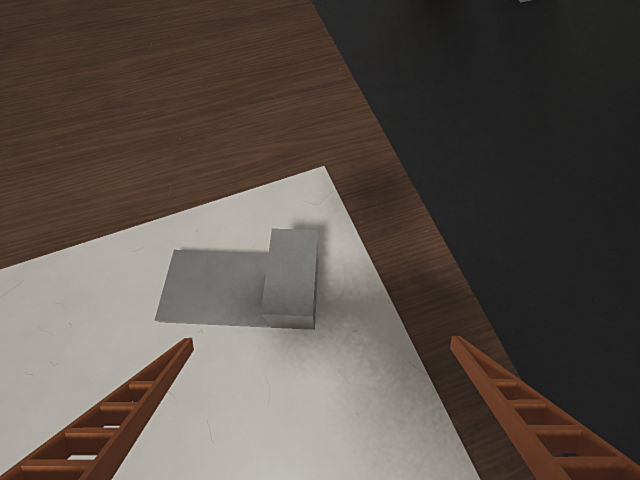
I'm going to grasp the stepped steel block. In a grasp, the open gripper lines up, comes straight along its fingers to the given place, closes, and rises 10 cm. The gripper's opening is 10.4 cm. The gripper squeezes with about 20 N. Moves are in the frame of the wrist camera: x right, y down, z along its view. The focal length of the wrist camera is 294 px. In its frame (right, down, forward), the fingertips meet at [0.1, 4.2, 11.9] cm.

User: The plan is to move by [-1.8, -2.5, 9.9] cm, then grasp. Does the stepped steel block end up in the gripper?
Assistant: Yes
